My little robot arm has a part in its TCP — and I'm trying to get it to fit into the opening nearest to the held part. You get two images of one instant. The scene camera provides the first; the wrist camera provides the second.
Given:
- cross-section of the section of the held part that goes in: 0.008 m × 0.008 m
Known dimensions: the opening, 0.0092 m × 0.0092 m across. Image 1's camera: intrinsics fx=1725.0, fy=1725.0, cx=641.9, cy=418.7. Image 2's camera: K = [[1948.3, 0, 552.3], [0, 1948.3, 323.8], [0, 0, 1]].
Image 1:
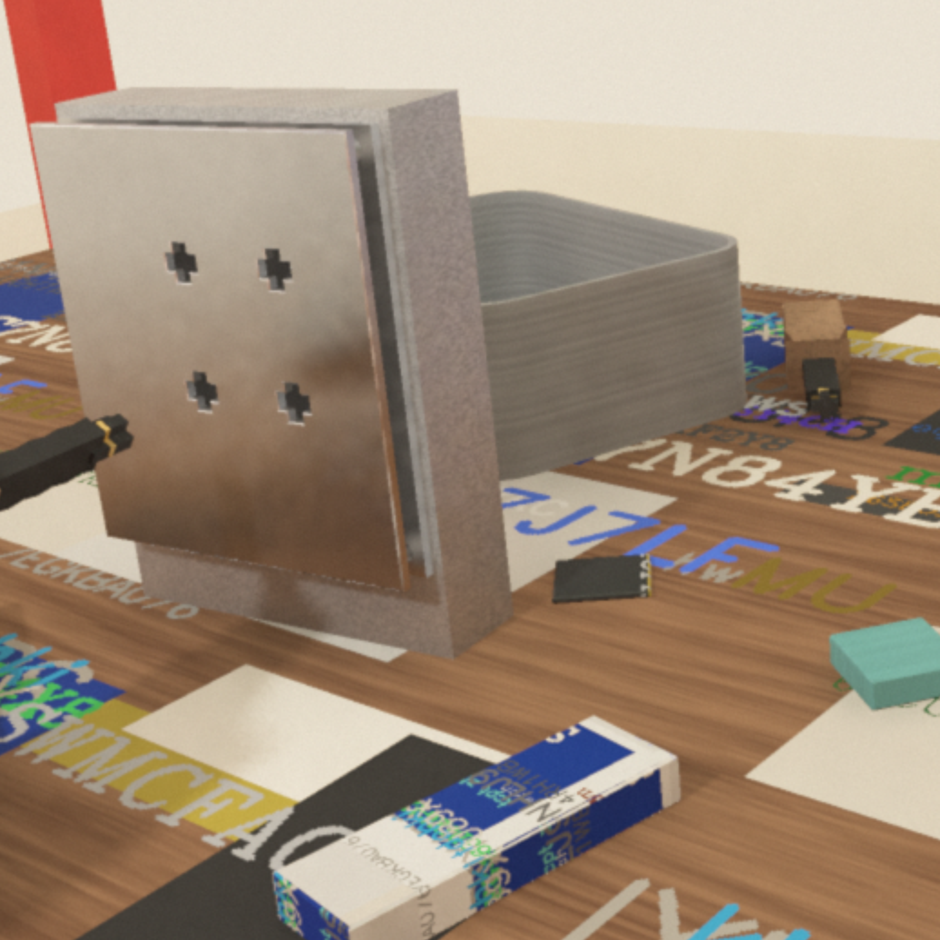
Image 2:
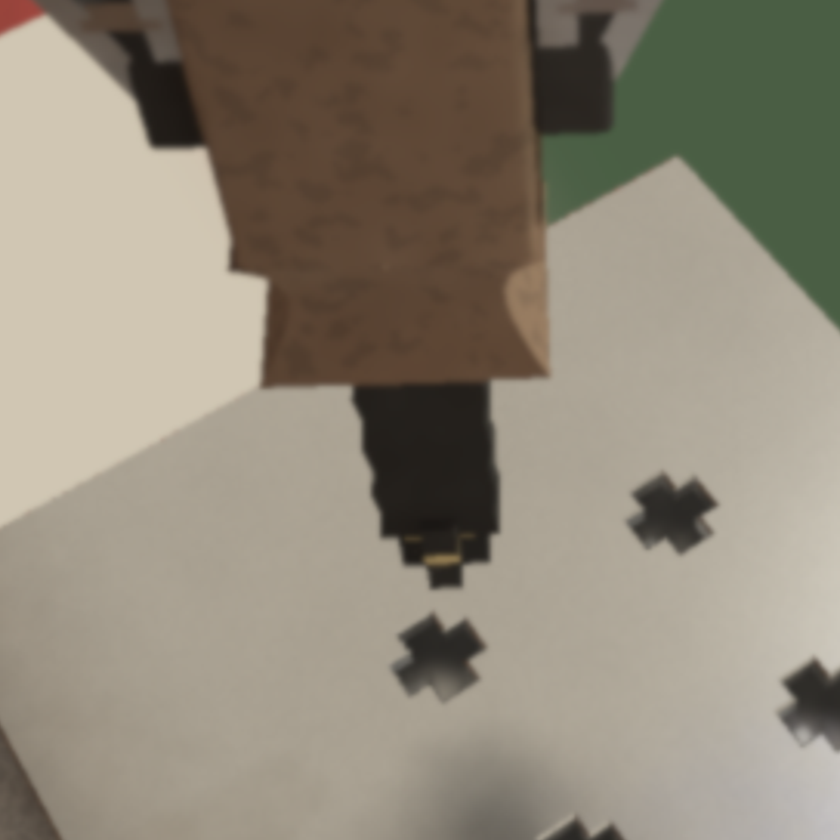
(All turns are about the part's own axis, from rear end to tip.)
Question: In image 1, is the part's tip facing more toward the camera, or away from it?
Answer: away

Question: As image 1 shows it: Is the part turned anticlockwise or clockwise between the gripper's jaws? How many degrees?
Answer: 0°
